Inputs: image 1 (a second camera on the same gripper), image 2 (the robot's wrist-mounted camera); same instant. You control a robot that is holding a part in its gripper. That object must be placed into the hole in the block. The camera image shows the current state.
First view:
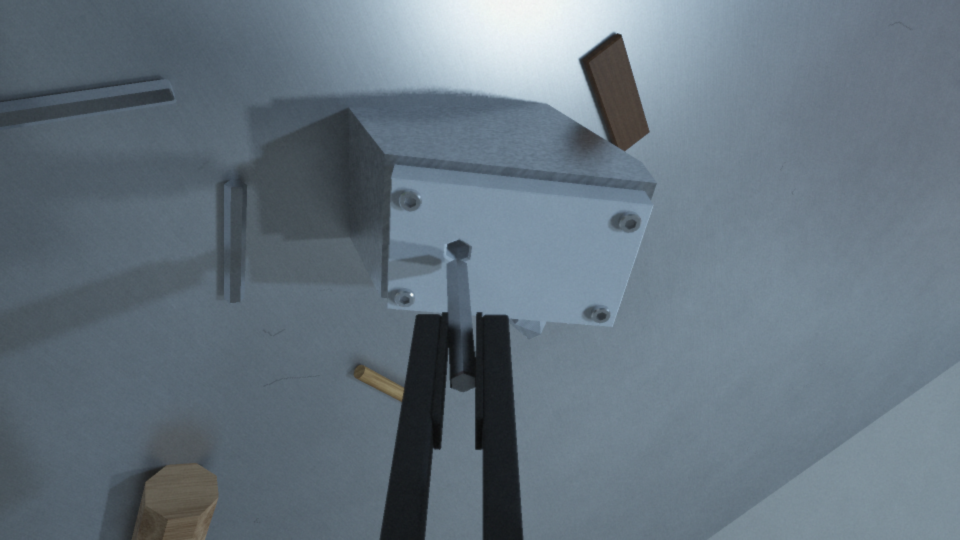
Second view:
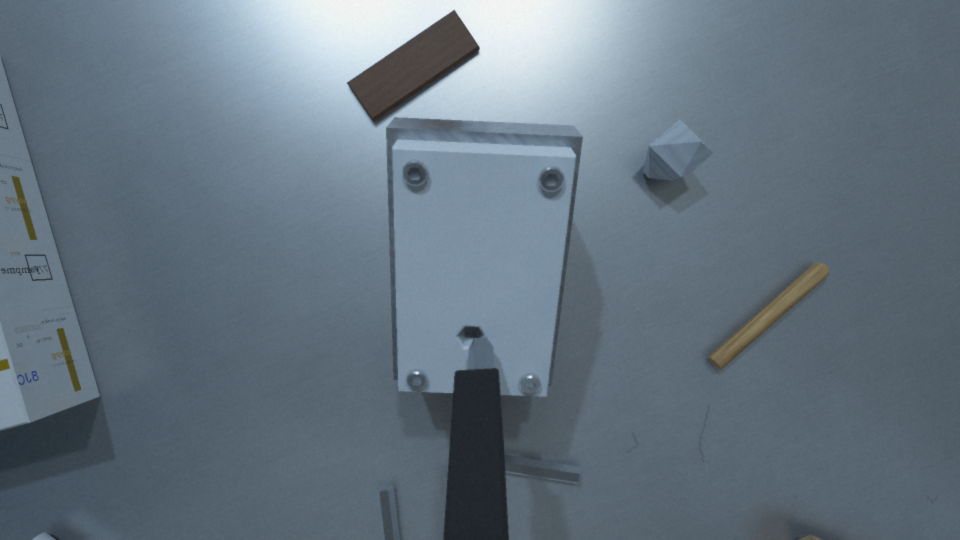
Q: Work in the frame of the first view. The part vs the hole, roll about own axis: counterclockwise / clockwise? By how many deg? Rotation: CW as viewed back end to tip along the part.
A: 7° counterclockwise

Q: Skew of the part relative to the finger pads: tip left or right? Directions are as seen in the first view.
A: left

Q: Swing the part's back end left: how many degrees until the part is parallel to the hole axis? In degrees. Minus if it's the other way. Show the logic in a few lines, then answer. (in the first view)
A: Tip at (456, 267)
30 mm back along its center line: (460, 337)
If it were straight, that would be at (455, 337)
The difference has a component of 5.4 px right
At about 4.21 px/mm, that's 5.4 / 4.21 = 1.3 mm
Its back end leans asin(1.3 / 30) = 2° that way, so its tip points left
Answer: 2

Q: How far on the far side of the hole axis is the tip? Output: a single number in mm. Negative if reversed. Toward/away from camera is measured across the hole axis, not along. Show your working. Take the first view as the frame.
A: The first view: tip at (456, 267), hole at (457, 251)
The second view: tip at (481, 346), hole at (471, 337)
Let g be the gap along the axis, d the offset away from the first view's camera, and s the offset to the right in the first view
s ≈ -0.2 mm
In the first view it looks 4.5 mm out along the axis: 0.53 g + 0.85 d = 4.5
In the second view it looks 2.7 mm across the axis (right is positive): 1.0 d - 0.07 s = 2.7
Solving: g = 4.2 mm, d = 2.7 mm
Answer: 2.7
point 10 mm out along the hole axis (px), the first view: (457, 271)
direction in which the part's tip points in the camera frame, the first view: [-0.07, -0.56, 0.83]
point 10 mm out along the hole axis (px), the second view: (470, 358)
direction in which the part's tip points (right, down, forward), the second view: [0.00, -0.39, 0.92]
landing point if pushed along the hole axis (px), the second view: (481, 338)
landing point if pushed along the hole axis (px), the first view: (456, 259)
